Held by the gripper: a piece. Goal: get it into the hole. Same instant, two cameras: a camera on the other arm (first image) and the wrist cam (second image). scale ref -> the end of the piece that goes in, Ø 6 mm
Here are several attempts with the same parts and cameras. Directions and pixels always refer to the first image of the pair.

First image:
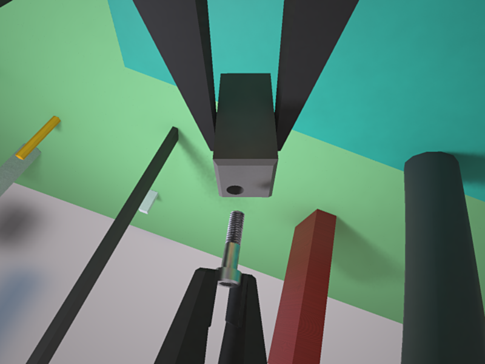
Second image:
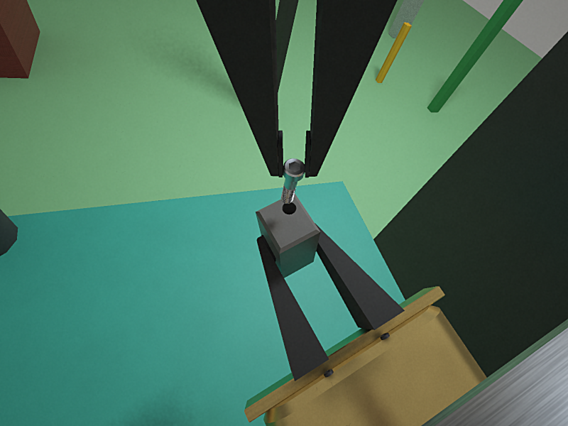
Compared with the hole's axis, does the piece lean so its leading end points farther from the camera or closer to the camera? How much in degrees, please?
farther, 3°

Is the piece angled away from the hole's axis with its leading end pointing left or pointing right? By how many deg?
right, 7°

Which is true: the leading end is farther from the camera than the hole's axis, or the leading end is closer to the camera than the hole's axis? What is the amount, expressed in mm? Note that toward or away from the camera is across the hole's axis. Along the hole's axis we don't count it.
0.0 mm

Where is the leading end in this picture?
(237, 213)

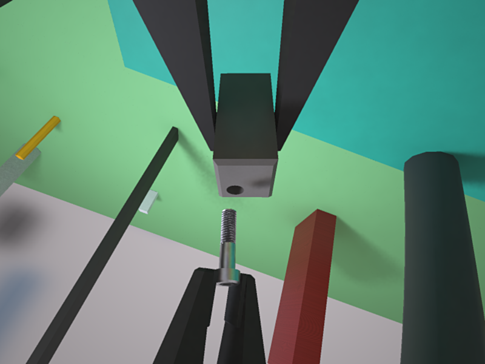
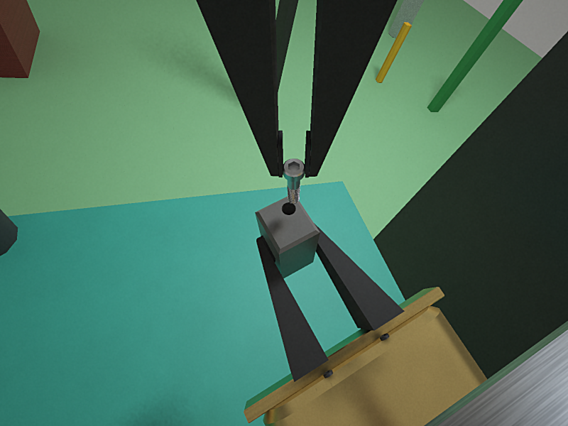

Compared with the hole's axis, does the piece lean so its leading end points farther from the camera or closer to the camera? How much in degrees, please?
0°

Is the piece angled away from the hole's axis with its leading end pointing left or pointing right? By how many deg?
0°

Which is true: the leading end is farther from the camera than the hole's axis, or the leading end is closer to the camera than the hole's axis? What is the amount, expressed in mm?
closer, 1.2 mm

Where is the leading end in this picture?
(229, 211)
